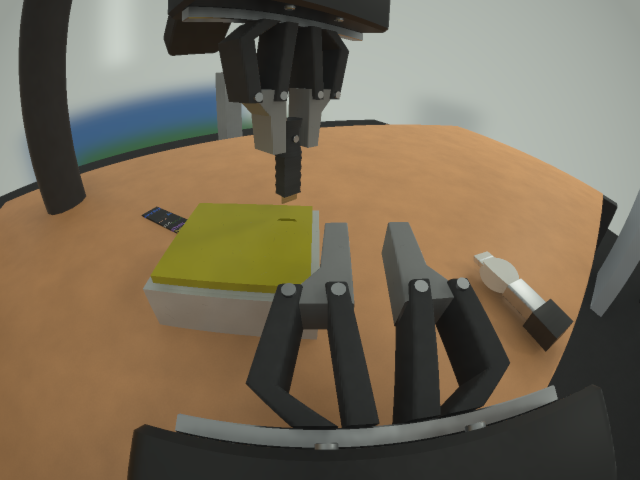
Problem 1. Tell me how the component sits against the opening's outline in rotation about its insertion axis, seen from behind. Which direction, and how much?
Counterclockwise, 45 degrees
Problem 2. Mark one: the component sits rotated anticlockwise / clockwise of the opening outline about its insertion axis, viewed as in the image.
anticlockwise
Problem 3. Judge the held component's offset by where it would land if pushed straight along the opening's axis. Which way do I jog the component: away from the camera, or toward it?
toward
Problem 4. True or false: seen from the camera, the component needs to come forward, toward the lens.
True
